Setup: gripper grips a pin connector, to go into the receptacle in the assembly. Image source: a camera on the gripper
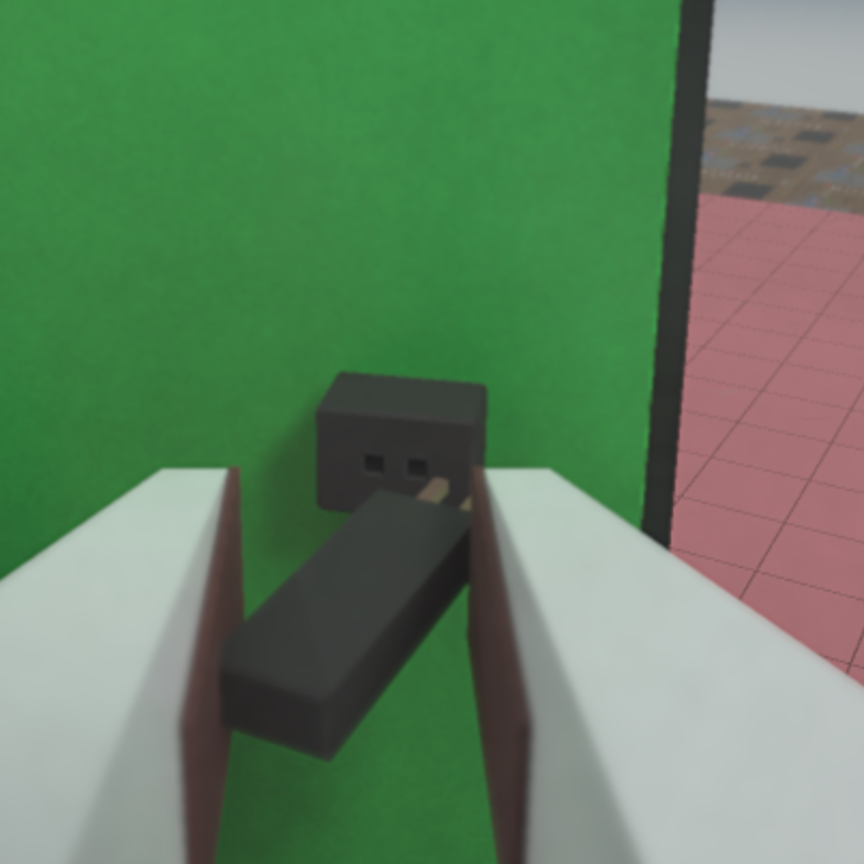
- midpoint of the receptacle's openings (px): [394, 467]
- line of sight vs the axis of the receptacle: 29 degrees
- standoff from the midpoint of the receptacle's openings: 1.7 mm
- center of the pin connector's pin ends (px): [462, 489]
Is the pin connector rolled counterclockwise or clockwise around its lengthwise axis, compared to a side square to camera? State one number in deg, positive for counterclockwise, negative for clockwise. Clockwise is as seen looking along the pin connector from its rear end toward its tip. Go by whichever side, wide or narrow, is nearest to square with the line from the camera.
35
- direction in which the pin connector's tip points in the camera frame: [0.45, -0.28, 0.85]
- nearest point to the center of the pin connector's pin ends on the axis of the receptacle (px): [389, 477]
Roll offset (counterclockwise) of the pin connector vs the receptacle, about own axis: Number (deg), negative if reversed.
0
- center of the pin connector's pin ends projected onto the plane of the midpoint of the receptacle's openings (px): [465, 479]
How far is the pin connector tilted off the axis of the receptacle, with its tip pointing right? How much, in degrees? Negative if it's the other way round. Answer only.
14
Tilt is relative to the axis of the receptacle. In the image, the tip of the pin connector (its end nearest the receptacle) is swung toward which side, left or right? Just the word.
right
